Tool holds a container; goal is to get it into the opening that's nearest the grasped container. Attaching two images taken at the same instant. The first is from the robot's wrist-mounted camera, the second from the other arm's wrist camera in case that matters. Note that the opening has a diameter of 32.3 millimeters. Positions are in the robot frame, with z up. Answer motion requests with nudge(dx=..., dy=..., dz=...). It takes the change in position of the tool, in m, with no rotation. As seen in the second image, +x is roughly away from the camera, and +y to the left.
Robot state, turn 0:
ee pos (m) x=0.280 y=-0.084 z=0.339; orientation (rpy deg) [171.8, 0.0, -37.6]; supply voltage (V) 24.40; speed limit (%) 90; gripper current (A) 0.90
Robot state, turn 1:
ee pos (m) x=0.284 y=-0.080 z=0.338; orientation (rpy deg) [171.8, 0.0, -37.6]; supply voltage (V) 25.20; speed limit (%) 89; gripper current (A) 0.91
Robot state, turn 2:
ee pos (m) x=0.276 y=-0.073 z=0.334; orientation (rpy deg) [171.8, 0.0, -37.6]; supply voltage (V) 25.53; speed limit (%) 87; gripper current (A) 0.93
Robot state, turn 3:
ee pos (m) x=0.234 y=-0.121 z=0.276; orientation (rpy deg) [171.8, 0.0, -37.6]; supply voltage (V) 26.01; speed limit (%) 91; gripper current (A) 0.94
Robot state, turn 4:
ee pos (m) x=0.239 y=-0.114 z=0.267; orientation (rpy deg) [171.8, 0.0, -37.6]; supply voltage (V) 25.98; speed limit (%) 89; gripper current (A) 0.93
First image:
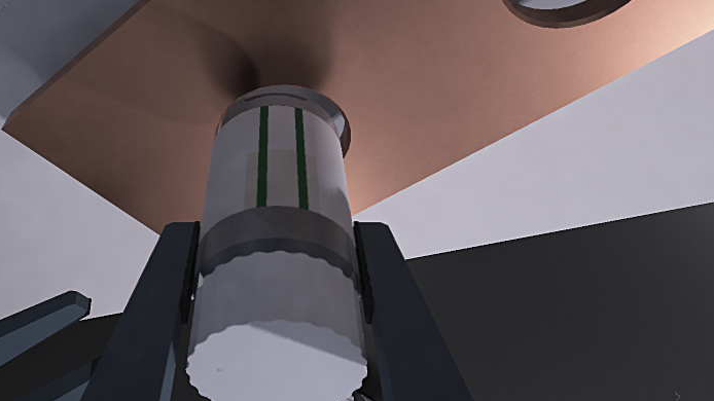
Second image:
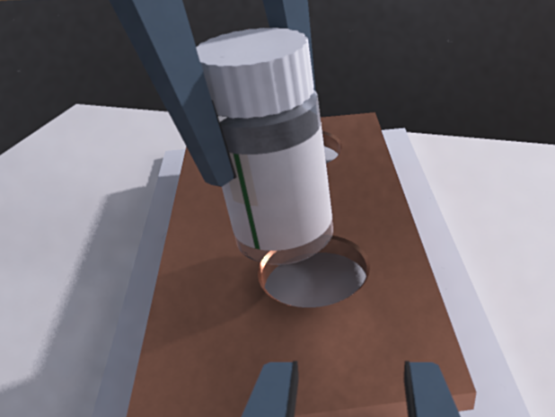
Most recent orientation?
[171.8, 0.0, -37.6]

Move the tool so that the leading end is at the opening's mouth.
nudge(dx=-0.004, dy=-0.008, dz=-0.009)

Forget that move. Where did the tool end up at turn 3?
x=0.234 y=-0.121 z=0.276
